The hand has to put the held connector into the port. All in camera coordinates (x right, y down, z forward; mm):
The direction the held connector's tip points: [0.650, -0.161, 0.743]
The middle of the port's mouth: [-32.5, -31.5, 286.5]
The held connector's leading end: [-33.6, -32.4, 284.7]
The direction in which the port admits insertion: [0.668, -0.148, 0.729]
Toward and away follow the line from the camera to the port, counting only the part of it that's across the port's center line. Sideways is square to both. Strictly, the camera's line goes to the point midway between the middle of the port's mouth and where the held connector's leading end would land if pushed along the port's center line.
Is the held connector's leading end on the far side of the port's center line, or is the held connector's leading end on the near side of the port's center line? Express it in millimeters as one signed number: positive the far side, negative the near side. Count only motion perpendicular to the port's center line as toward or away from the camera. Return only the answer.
0

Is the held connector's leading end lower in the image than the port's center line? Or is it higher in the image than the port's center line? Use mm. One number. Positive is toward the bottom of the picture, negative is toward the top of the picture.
-1

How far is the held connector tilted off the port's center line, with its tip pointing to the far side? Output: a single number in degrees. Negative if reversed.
1

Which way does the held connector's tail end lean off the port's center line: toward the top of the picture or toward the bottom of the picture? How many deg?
1° down
